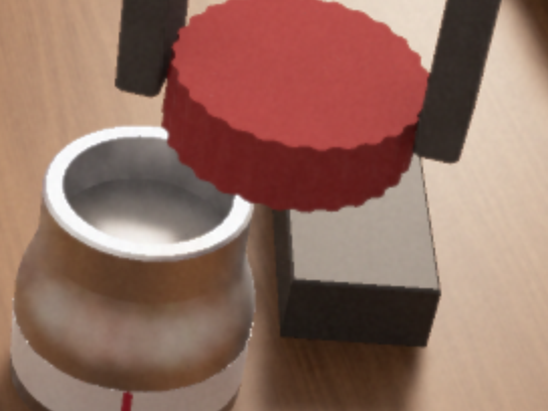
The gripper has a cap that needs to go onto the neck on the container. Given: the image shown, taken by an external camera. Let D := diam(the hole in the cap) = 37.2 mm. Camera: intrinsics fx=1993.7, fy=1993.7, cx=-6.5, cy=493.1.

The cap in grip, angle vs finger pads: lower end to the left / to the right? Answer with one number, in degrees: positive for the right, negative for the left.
-3

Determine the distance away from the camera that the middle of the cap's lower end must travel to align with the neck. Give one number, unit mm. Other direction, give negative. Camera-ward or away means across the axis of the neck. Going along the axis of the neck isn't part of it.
0.7

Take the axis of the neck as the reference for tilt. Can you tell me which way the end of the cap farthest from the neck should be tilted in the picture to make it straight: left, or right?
Left

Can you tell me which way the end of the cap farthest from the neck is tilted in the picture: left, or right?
Right
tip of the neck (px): [148, 188]
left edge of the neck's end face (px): [48, 174]
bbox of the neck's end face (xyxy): [47, 126, 249, 254]
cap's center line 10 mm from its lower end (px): [298, 80]
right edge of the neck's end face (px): [249, 203]
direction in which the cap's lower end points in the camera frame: [-0.08, 0.67, 0.74]
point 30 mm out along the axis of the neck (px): [167, 38]
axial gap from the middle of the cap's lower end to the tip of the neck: 16.2 mm
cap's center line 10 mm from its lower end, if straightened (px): [296, 79]
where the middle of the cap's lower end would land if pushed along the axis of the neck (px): [272, 209]
